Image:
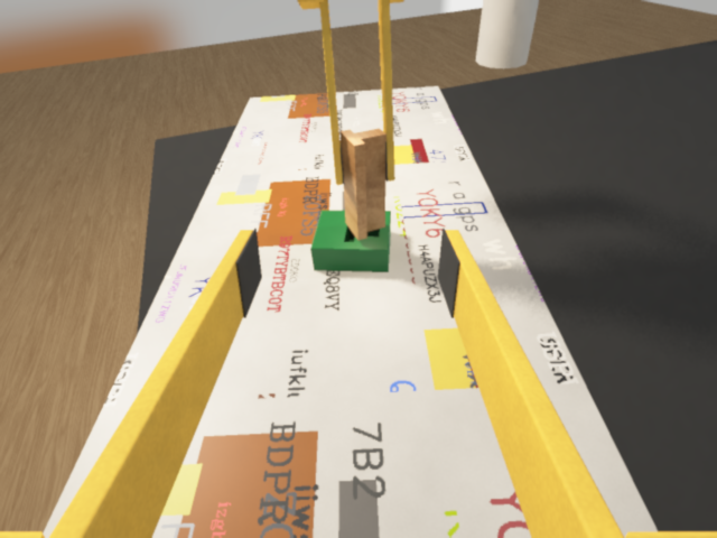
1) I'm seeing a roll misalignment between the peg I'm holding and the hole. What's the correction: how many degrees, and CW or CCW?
28° CW
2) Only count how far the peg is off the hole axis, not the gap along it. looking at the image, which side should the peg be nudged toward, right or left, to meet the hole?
left
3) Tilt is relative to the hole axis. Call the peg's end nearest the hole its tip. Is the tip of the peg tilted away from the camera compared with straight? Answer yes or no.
no
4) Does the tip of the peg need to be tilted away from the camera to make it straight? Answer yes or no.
yes
